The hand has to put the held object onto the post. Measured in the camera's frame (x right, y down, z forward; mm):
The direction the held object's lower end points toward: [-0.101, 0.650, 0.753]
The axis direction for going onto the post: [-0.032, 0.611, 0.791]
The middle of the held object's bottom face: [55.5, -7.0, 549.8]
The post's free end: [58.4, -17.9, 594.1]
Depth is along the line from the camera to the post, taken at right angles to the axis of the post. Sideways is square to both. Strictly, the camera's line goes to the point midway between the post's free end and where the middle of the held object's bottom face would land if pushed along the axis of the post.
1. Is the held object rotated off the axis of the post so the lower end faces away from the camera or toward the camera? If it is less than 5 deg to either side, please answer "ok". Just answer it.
ok

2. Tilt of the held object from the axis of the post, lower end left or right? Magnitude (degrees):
left, 3.3 deg

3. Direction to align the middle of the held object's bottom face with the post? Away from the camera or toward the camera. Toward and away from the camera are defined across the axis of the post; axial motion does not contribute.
away
